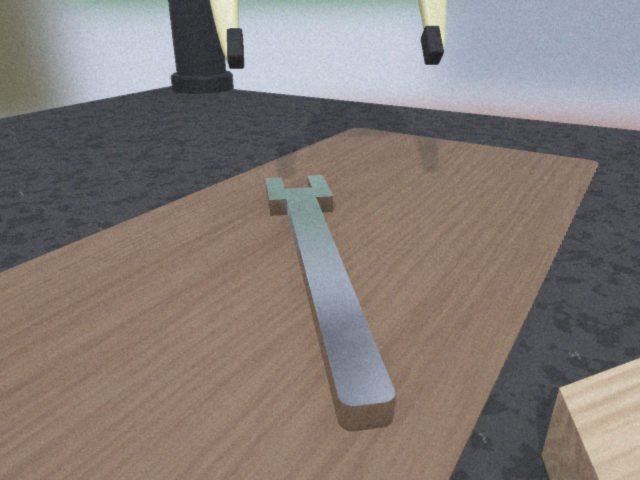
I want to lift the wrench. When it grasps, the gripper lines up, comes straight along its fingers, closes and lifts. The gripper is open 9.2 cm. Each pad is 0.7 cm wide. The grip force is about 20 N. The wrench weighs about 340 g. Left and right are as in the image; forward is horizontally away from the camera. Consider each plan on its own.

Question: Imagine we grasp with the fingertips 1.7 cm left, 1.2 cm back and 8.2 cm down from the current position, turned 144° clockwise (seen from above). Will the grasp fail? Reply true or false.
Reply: true

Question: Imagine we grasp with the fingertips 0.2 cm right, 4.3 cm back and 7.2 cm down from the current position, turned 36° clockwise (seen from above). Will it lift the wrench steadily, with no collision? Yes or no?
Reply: No

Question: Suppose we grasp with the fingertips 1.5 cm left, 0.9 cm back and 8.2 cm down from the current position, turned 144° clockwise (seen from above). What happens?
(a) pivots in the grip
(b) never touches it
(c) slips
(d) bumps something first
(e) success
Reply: c

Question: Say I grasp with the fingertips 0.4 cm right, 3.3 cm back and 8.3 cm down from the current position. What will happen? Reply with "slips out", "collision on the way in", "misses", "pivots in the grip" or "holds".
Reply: holds
